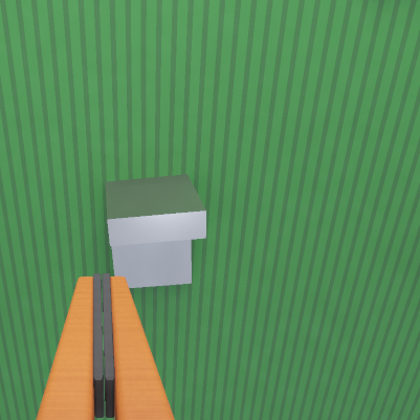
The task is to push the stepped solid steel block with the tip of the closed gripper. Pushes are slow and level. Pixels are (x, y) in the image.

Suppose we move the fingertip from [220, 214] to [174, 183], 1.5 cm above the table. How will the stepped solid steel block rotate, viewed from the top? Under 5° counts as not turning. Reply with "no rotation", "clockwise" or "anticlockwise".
anticlockwise

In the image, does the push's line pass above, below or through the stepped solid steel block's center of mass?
Above it

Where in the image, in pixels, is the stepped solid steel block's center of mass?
[151, 224]

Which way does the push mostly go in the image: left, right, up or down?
left
